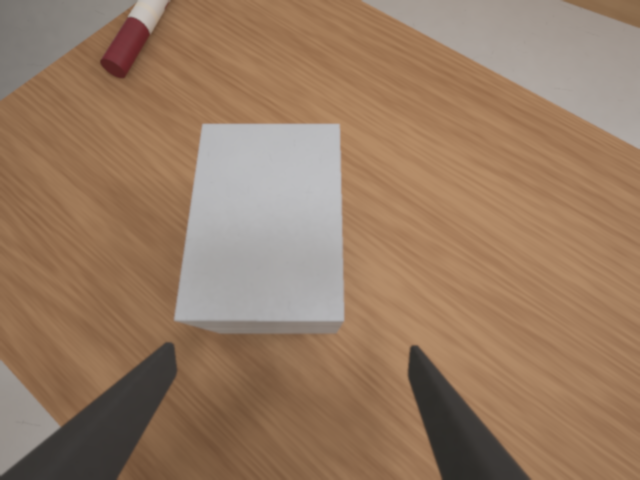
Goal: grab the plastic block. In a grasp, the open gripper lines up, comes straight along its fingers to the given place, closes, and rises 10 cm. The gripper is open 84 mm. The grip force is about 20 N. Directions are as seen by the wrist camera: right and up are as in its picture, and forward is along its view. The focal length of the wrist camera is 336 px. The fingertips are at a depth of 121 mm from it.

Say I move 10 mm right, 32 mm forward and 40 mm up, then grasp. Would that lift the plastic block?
No.

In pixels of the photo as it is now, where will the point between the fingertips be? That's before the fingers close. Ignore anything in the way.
(319, 246)
